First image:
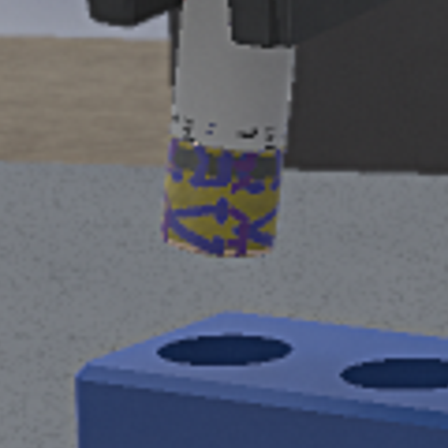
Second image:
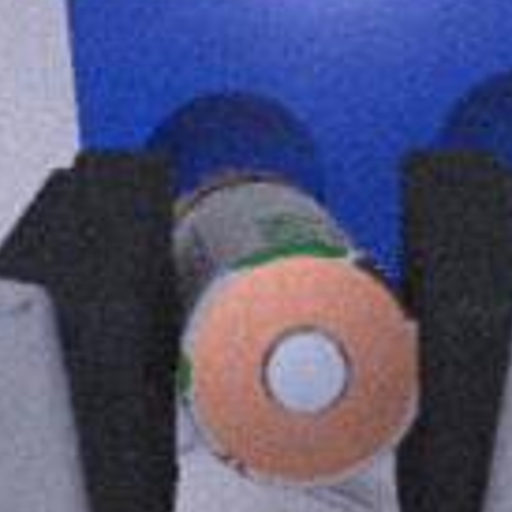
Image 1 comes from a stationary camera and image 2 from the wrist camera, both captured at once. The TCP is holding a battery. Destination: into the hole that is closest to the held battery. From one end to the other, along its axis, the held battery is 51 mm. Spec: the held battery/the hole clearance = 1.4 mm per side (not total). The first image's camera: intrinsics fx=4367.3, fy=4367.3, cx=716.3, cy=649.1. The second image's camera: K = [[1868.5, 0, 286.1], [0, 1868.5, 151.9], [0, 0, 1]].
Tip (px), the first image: [216, 244]
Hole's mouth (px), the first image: [225, 350]
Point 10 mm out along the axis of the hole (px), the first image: [222, 273]
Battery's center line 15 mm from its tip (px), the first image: [228, 127]
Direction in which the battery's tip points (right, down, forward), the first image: [-0.13, 0.94, 0.30]
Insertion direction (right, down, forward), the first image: [0.00, 0.95, 0.30]
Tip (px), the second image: [245, 252]
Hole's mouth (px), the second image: [231, 184]
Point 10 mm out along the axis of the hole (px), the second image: [224, 203]
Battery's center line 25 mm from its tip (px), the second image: [269, 299]
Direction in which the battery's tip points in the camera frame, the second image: [-0.09, -0.08, 0.99]
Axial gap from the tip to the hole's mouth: 14.5 mm
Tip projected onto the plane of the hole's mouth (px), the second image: [252, 221]
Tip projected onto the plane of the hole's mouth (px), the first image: [220, 357]
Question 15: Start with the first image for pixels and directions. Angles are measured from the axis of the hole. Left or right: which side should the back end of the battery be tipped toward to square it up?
Left
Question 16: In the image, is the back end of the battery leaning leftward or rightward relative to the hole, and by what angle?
Rightward, 8°
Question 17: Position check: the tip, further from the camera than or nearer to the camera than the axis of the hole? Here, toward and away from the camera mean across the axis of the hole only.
Nearer
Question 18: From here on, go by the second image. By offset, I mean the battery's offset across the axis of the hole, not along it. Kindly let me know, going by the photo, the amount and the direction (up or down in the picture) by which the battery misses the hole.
Down, 3.4 mm
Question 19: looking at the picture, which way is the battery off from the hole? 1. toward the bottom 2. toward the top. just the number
1
